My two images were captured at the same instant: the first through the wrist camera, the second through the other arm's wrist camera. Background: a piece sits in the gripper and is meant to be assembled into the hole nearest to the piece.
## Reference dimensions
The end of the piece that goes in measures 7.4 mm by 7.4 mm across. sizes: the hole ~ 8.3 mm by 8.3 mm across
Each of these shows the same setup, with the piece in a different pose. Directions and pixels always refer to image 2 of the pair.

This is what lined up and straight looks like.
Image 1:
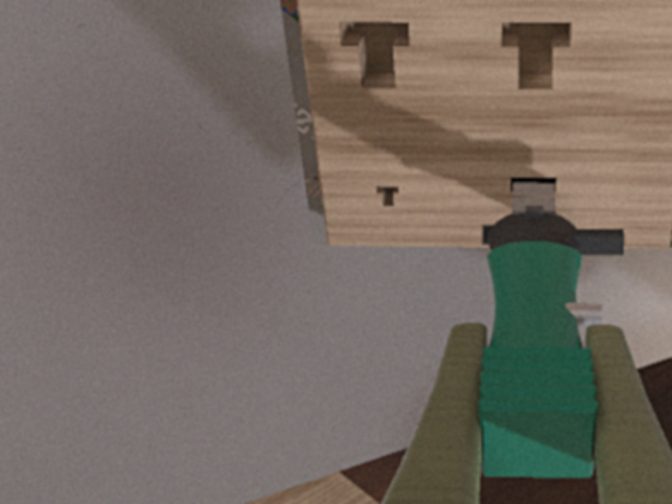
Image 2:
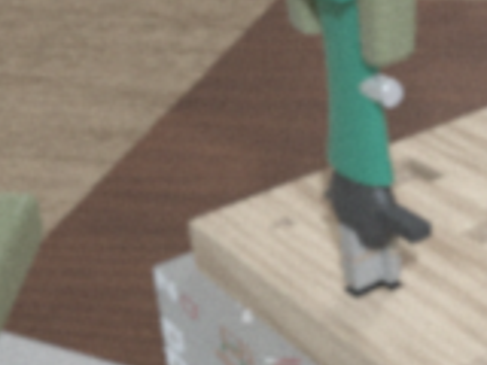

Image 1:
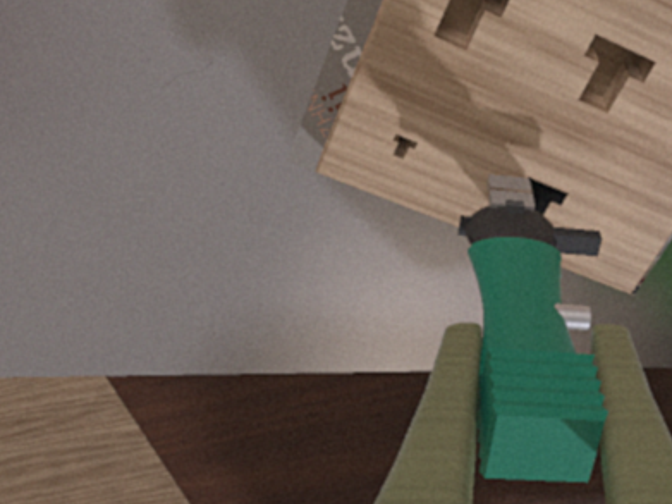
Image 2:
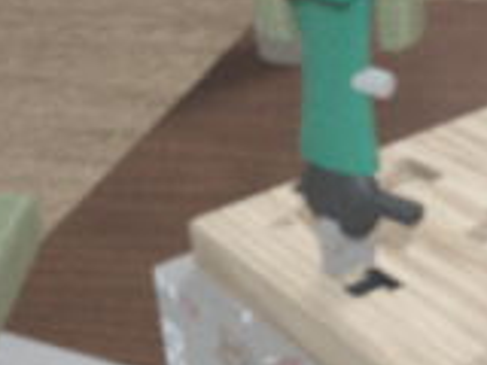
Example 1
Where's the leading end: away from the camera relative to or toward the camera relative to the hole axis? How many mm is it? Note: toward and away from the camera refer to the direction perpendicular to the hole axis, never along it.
5.4 mm away
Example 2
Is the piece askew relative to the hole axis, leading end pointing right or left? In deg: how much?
2° left
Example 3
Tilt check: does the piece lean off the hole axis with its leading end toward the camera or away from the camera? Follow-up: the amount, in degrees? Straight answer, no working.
3° away
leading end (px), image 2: (344, 265)
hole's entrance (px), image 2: (369, 284)
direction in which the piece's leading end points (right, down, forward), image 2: [0.01, 0.91, 0.41]
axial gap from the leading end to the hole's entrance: 0.8 mm

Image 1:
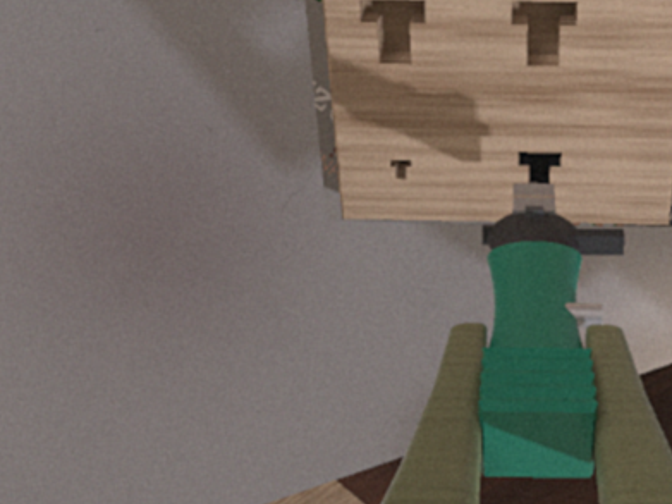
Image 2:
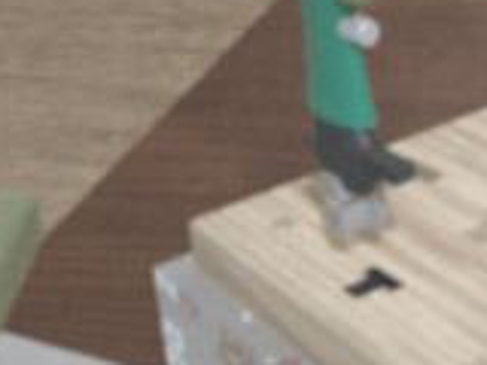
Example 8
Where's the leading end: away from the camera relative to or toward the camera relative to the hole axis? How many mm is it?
0.6 mm away
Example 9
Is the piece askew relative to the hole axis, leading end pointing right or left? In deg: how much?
2° right
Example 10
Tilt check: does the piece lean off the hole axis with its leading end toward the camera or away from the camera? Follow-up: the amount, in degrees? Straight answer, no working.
1° away
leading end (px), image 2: (355, 223)
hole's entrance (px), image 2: (369, 284)
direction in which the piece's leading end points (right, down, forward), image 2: [0.08, 0.91, 0.40]
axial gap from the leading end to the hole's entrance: 10.8 mm

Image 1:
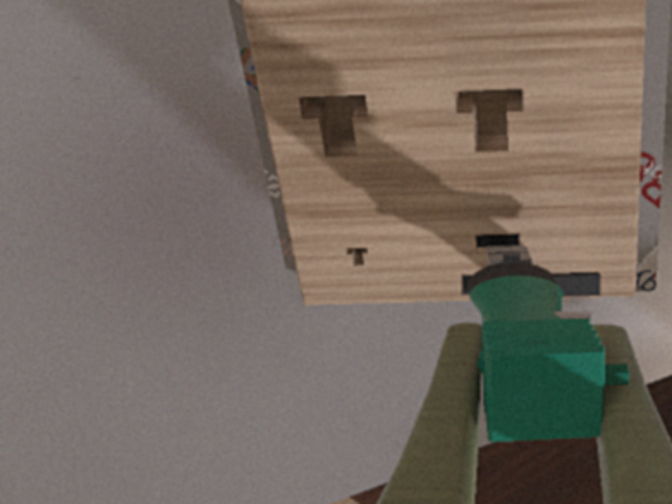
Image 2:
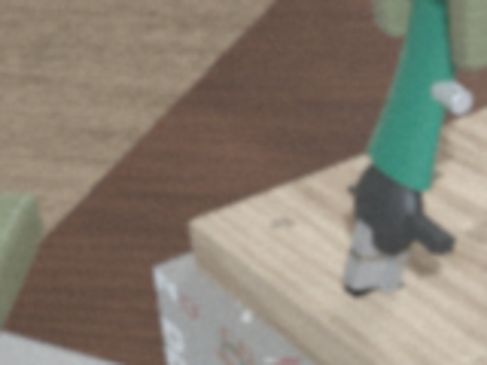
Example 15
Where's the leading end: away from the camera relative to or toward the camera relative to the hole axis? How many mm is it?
2.2 mm toward
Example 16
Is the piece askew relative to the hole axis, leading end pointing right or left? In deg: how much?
19° left
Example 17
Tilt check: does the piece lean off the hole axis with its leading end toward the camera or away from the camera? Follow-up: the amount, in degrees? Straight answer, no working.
5° toward
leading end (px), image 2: (365, 282)
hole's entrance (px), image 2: (369, 284)
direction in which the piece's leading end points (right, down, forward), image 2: [-0.27, 0.93, 0.26]
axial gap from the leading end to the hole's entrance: 1.8 mm

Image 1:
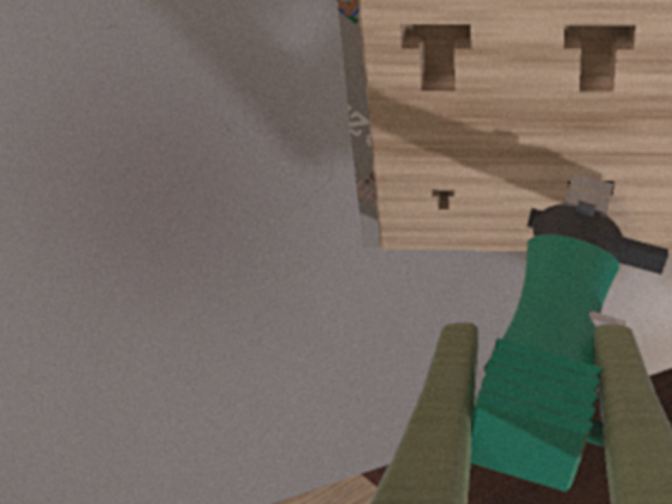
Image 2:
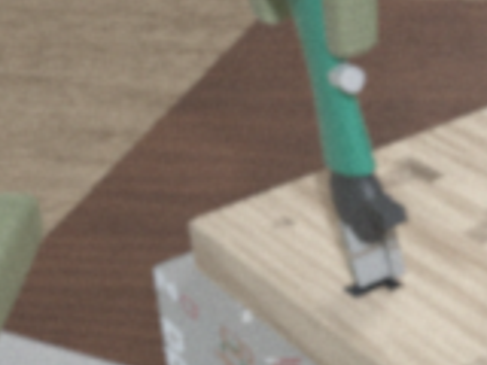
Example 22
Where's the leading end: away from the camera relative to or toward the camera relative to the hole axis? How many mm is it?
1.3 mm away
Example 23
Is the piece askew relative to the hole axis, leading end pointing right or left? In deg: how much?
8° right
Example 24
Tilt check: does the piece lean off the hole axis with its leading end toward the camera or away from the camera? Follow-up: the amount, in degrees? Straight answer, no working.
8° toward
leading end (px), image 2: (376, 276)
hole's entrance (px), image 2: (369, 284)
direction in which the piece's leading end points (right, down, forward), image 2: [0.20, 0.95, 0.25]
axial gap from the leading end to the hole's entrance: 0.7 mm
